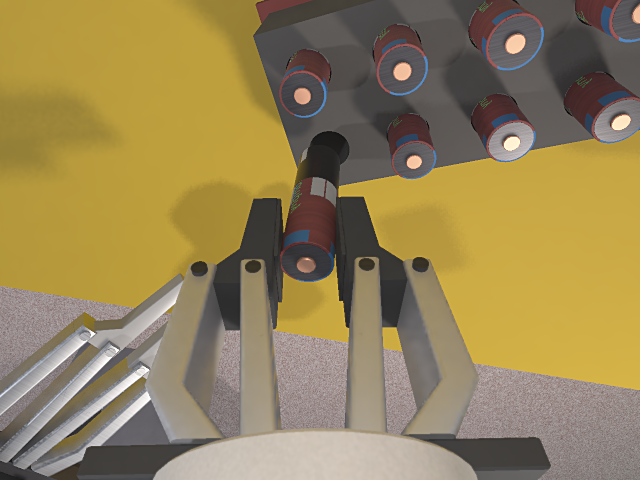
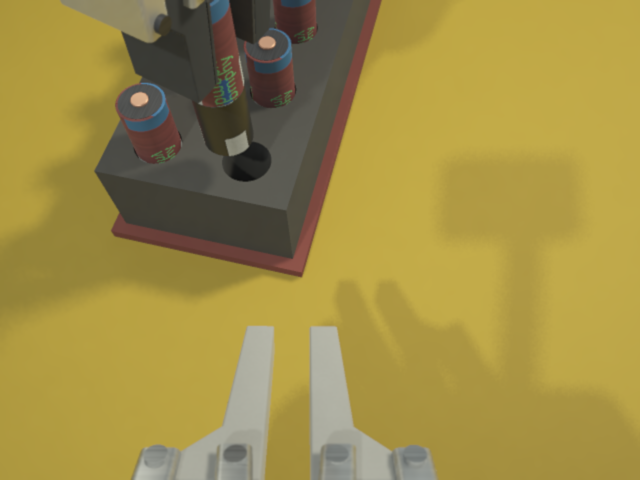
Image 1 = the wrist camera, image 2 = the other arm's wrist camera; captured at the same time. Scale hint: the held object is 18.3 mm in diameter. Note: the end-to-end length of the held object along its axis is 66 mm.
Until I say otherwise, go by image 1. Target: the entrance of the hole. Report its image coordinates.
x=329, y=149
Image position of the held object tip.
x=319, y=162
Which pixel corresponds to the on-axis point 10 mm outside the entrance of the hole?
x=328, y=160
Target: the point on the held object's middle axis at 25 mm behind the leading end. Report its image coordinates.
x=315, y=194
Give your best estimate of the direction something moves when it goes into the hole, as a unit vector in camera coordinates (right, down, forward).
[0.09, -0.64, 0.76]
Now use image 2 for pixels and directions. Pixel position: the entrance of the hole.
x=246, y=161
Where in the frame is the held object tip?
x=228, y=136
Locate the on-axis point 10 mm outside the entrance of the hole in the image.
x=243, y=145
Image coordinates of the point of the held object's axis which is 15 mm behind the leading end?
x=222, y=109
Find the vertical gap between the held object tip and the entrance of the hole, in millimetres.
17.8
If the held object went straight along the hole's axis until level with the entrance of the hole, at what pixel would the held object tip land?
x=236, y=164
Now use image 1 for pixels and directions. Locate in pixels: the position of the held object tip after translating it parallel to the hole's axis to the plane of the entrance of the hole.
x=322, y=144
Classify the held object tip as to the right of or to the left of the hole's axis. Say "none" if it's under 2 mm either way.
left
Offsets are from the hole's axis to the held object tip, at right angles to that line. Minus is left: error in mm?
-3.7 mm
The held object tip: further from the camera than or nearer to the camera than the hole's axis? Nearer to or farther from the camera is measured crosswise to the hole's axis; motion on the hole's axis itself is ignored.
nearer
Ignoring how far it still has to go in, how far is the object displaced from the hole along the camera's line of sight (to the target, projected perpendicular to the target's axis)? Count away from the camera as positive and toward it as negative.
-2.5 mm
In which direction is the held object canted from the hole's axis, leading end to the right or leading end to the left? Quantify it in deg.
0°
